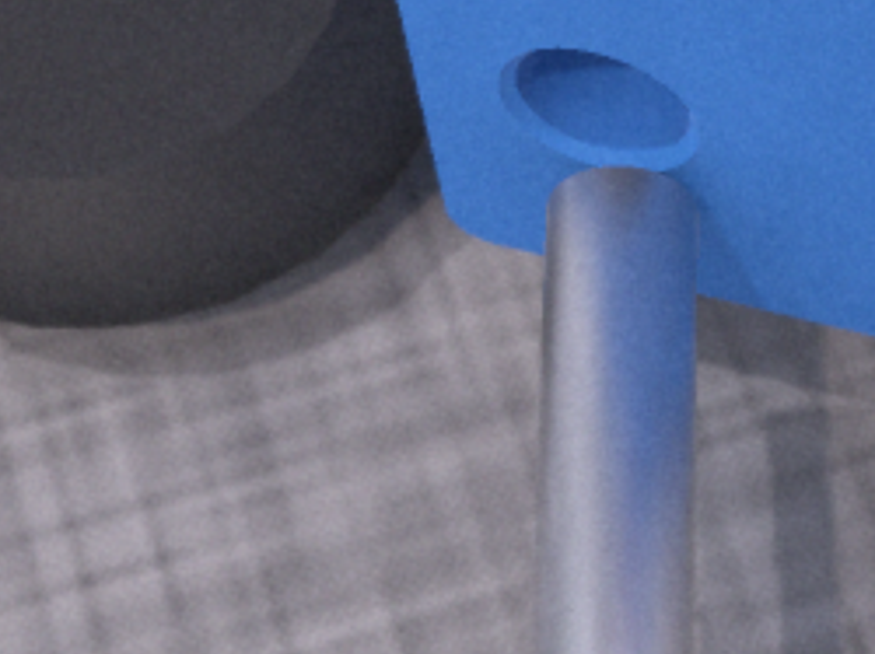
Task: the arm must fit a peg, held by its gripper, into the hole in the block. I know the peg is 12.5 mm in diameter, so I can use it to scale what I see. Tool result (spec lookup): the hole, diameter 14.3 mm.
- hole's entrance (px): (598, 113)
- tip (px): (622, 212)
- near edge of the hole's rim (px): (611, 66)
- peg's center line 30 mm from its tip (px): (613, 537)
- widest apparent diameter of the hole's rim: 181 px
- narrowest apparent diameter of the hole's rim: 93 px
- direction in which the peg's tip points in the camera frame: [0.00, -0.93, 0.38]
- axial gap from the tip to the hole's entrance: 3.4 mm
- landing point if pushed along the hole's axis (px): (632, 178)
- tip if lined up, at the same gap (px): (587, 149)

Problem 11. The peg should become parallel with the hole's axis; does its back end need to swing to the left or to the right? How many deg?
left, 12°

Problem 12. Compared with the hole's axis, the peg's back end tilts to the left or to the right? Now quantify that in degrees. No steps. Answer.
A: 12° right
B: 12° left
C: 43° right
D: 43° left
A

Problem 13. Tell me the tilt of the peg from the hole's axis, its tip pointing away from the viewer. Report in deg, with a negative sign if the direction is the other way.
9

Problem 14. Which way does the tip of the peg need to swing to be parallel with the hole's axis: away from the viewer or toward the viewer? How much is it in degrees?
toward, 9°

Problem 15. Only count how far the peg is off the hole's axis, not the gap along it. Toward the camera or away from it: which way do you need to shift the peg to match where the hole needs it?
Toward
